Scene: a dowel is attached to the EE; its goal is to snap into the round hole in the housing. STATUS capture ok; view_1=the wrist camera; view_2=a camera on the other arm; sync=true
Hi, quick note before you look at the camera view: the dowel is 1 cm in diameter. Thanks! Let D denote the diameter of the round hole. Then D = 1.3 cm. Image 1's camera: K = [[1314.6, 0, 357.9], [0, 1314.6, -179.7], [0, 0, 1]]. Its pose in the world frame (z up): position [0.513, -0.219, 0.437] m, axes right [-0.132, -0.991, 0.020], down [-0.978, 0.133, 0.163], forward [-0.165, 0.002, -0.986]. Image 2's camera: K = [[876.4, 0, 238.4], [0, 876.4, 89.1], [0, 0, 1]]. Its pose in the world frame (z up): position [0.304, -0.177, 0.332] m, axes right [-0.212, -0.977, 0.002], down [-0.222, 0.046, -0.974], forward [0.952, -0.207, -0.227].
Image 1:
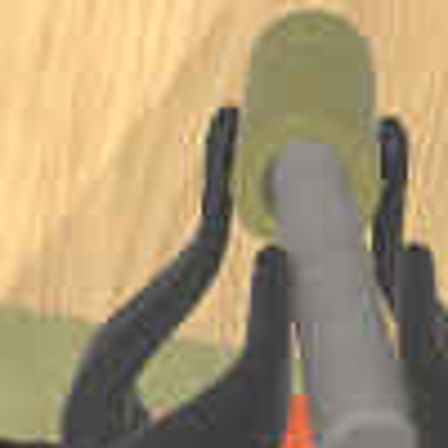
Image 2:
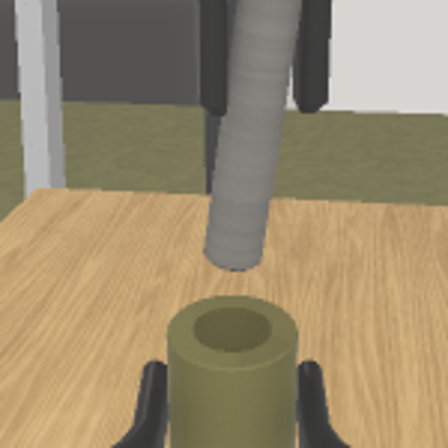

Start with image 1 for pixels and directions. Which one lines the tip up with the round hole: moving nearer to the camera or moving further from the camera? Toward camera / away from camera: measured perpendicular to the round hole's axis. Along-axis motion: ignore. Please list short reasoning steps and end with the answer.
Image 1: tip at (307, 168), round hole at (306, 187)
Image 2: tip at (231, 259), round hole at (232, 328)
Let g be the gap along the axis, d the offset away from image 1's camera, and s the offset to the right in image 1
s ≈ 0.1 mm
In image 1 it looks -2.4 mm out along the axis: 0.5 g + 0.87 d = -2.4
In image 2 it looks 11.3 mm out along the axis: 0.84 g - 0.55 d + 0.02 s = 11.3
Solving: g = 8.5 mm, d = -7.6 mm
=> Further

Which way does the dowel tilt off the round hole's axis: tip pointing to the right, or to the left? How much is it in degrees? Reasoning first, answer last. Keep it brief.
Tip at (307, 168)
50 mm back along its center line: (362, 424)
If it were straight, that would be at (297, 426)
The difference has a component of 65.2 px to the right
At about 10.25 px/mm, that's 65.2 / 10.25 = 6.4 mm
Its tail end leans asin(6.4 / 50) = 7° that way, so its tip points to the left
=> Left, 7 deg
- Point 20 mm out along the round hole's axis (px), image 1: (302, 269)
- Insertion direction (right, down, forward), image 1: [-0.02, -0.25, 0.97]
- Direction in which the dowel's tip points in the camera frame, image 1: [-0.14, -0.25, 0.96]
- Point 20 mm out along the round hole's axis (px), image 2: (232, 218)
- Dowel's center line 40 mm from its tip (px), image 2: (265, 31)
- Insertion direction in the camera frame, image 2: [-0.01, 0.95, 0.31]
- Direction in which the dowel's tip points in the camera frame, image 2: [-0.13, 0.95, 0.30]
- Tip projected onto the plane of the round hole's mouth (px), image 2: (231, 303)
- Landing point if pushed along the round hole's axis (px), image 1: (309, 138)
